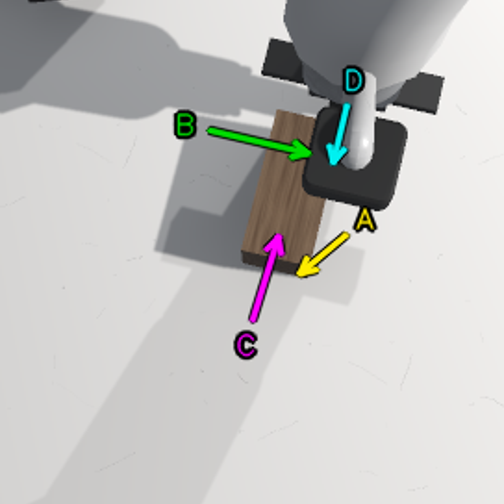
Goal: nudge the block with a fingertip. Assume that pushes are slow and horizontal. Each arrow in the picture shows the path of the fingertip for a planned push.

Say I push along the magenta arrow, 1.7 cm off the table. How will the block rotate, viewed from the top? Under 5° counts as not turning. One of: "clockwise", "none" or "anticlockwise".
none
